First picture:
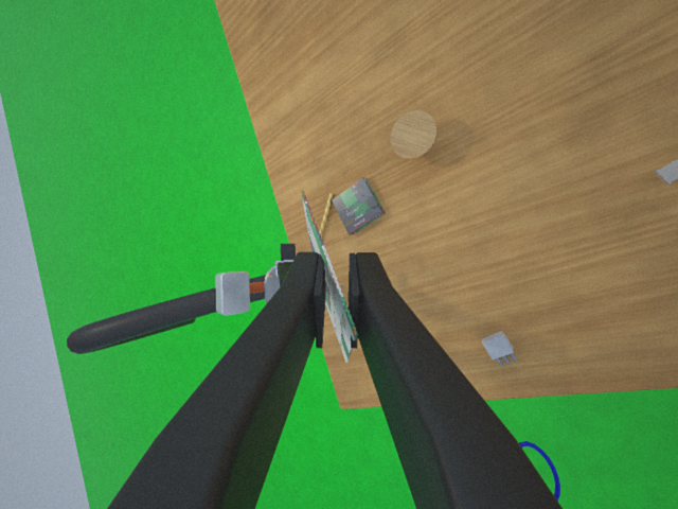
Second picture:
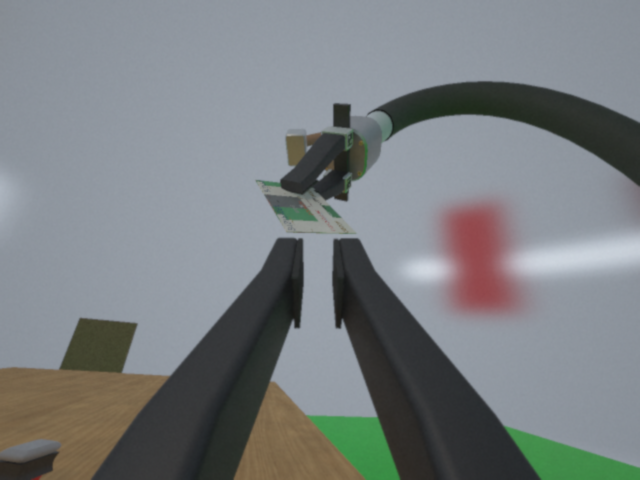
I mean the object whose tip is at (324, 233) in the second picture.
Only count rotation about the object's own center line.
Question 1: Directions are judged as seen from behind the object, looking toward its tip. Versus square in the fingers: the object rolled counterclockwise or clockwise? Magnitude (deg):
Counterclockwise, 20 deg
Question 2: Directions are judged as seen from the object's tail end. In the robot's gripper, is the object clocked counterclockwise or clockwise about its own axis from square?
Counterclockwise
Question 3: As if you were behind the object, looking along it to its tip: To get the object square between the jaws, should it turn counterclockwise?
No
